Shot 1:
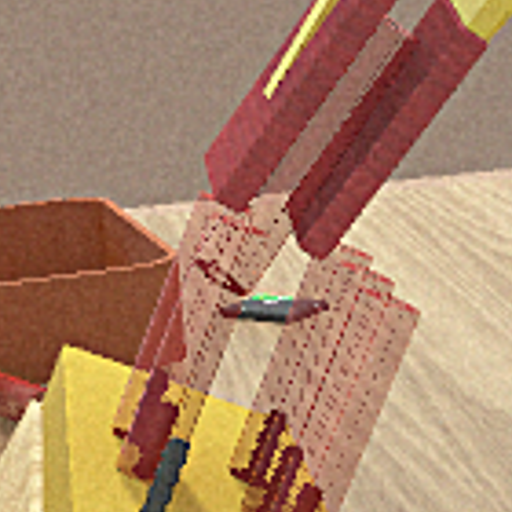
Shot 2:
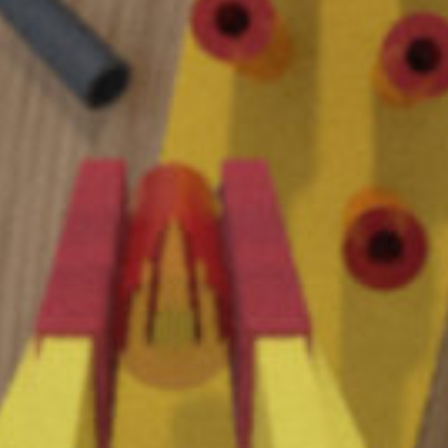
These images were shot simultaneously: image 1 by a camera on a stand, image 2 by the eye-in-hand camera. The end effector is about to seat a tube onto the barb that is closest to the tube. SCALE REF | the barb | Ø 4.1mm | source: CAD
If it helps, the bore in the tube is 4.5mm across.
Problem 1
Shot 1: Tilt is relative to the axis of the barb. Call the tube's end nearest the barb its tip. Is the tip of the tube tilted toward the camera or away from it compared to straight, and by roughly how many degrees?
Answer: Away from the camera, 6°
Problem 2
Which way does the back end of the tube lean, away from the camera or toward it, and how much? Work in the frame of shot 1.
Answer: Toward the camera, 6 degrees.
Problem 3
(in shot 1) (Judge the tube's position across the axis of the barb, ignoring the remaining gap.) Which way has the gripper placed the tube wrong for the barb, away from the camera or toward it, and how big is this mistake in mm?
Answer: Toward the camera, 0.7 mm.
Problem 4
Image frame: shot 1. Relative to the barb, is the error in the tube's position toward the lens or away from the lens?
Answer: Toward the lens
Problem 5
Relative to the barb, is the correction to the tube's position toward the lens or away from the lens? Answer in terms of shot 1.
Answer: Away from the lens
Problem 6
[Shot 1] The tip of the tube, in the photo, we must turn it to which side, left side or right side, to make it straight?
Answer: right
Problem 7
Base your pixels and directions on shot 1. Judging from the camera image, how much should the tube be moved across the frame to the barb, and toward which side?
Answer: 3.3 mm toward the right
